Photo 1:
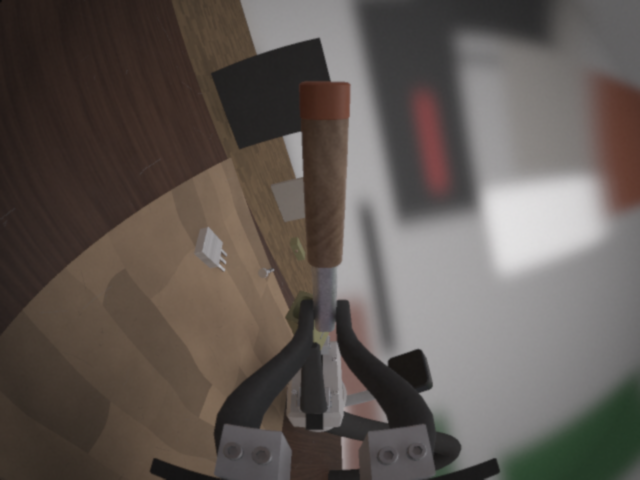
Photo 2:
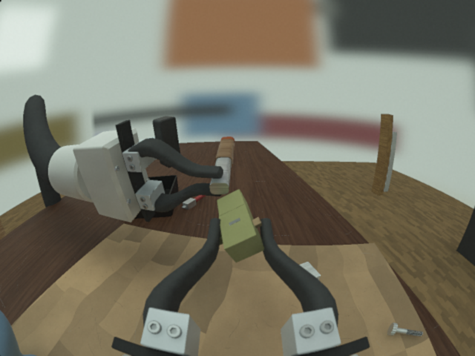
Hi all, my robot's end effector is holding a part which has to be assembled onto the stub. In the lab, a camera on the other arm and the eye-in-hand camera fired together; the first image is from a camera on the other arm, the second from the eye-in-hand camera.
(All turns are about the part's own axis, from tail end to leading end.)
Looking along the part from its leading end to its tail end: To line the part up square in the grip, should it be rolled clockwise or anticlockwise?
anticlockwise
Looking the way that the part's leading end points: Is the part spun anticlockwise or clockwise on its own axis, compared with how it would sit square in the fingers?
anticlockwise
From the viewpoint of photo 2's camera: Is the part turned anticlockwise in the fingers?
yes
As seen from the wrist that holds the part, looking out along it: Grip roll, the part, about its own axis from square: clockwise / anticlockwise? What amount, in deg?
25° anticlockwise
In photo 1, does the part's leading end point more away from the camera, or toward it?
toward
